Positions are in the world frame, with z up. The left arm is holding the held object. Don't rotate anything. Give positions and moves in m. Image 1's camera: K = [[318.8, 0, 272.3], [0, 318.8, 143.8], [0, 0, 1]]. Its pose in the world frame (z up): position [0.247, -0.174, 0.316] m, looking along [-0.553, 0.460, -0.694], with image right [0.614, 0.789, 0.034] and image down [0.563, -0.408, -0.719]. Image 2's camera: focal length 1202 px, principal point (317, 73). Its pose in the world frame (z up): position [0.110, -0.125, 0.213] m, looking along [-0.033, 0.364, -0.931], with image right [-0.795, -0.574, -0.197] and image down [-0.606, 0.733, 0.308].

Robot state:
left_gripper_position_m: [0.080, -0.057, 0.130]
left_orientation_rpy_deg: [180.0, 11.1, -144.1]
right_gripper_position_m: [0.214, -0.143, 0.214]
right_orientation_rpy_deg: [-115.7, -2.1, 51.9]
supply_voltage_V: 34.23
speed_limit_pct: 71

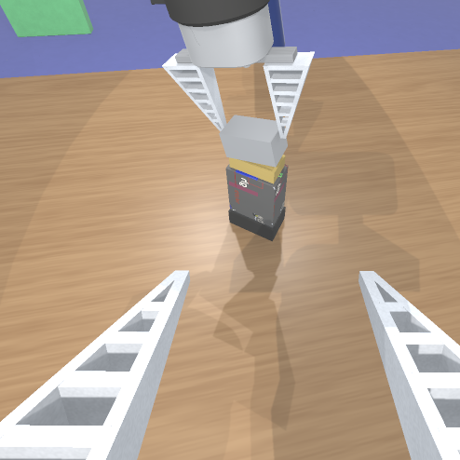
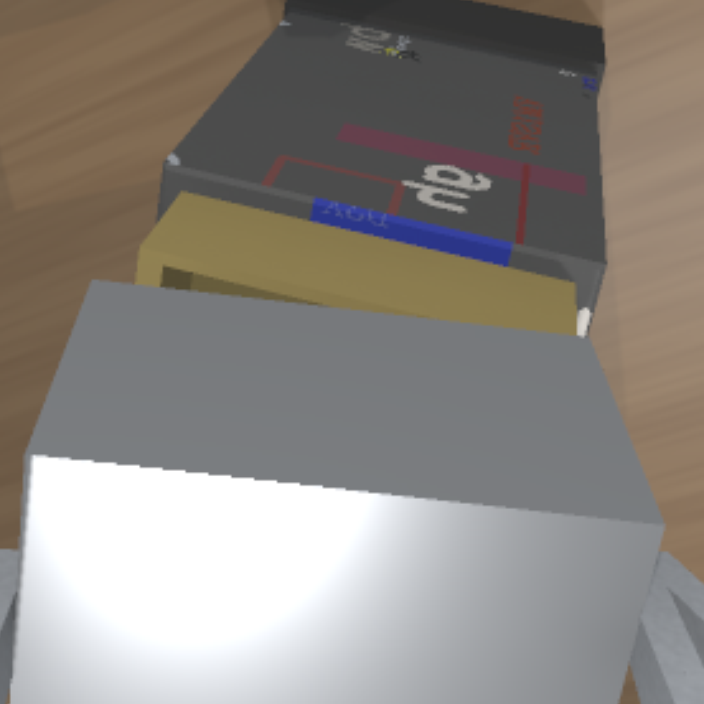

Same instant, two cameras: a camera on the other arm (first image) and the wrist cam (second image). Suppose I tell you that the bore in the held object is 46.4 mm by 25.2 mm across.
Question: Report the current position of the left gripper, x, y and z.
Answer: [0.080, -0.057, 0.130]
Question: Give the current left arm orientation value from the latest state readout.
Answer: [180.0, 11.1, -144.1]
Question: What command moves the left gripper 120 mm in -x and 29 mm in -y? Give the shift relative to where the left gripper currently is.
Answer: [-0.120, -0.029, 0.000]
